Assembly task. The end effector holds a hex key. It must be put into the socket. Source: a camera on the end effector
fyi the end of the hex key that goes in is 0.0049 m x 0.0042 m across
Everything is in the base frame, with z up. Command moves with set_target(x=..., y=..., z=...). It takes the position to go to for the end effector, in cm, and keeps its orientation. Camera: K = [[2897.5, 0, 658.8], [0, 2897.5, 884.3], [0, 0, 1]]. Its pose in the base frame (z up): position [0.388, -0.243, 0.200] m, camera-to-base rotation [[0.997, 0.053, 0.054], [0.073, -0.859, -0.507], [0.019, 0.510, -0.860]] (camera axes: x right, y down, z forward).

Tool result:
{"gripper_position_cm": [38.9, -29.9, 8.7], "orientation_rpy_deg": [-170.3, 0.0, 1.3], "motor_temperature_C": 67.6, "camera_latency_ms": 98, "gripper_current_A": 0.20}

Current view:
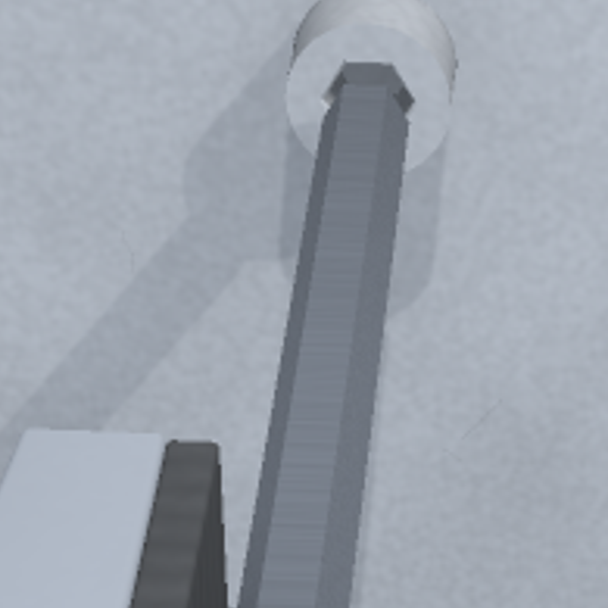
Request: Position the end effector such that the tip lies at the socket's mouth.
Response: set_target(x=38.9, y=-29.9, z=8.5)

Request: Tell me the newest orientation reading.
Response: [-170.3, 0.0, 1.3]
